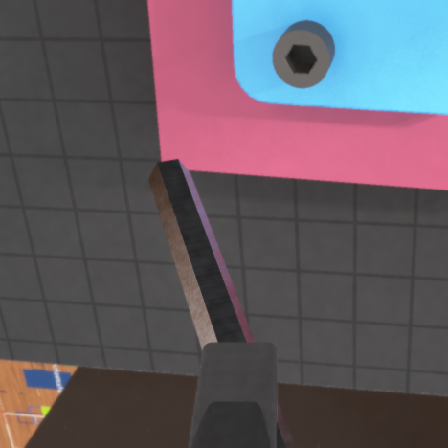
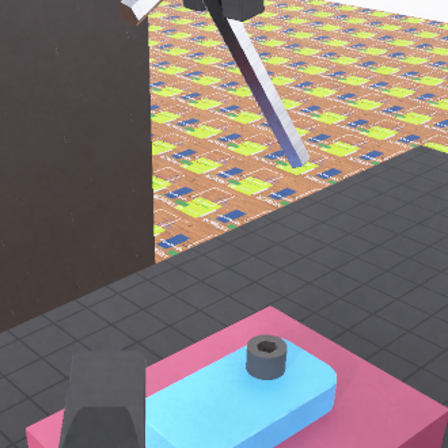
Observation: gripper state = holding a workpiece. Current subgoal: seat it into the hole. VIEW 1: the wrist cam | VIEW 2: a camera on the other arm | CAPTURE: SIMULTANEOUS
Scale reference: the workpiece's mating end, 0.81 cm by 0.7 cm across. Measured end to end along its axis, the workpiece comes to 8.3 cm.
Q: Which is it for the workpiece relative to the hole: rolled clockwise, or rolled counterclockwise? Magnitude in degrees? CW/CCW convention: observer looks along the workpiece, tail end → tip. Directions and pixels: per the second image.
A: 0 degrees
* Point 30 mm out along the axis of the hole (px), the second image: (271, 279)

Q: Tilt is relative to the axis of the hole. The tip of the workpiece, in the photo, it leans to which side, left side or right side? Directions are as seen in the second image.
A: right

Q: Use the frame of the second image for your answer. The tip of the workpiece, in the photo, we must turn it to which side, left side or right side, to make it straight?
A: left
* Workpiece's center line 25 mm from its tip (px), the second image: (270, 104)
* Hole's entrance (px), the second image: (267, 346)
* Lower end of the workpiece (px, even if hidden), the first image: (168, 174)

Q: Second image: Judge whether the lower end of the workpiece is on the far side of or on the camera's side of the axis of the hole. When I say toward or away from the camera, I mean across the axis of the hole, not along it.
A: Far side

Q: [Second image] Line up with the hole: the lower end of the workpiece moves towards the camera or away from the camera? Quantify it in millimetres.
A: 12.8 mm towards
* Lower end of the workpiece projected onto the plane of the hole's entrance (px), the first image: (249, 69)

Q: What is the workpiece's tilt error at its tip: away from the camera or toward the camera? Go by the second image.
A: The tip is off by 14° away from the camera.

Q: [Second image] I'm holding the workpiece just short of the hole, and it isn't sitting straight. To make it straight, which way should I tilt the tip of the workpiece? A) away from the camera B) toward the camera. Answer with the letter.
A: B
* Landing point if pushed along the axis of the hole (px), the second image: (285, 328)
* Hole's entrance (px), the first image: (300, 59)
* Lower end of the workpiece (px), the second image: (300, 161)
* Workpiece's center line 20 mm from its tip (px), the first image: (191, 237)
